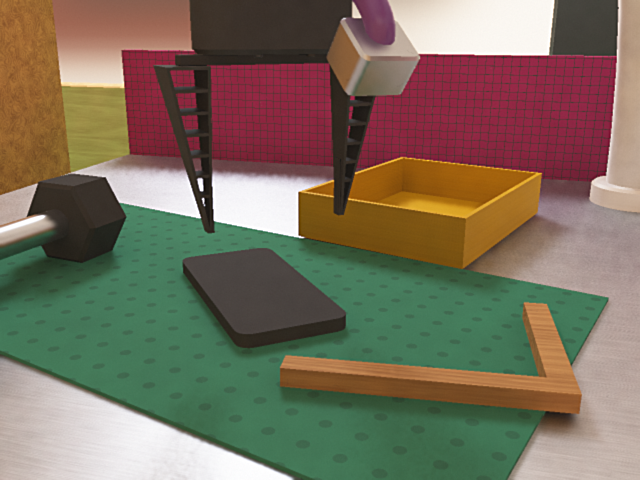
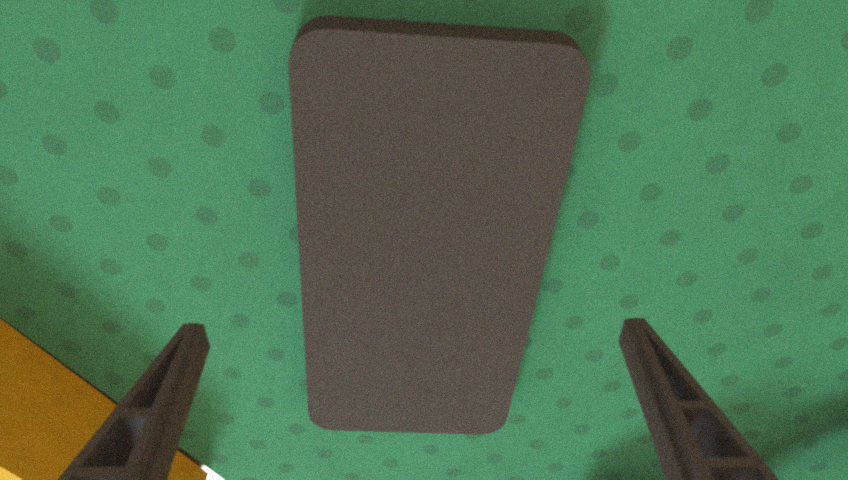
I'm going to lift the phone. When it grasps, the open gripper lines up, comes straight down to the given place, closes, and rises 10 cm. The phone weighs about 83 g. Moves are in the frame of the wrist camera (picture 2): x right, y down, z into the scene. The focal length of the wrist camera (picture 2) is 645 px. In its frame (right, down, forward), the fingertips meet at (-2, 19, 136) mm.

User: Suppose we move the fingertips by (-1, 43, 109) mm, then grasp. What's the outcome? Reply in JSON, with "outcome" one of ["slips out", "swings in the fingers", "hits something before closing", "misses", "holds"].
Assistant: {"outcome": "holds"}
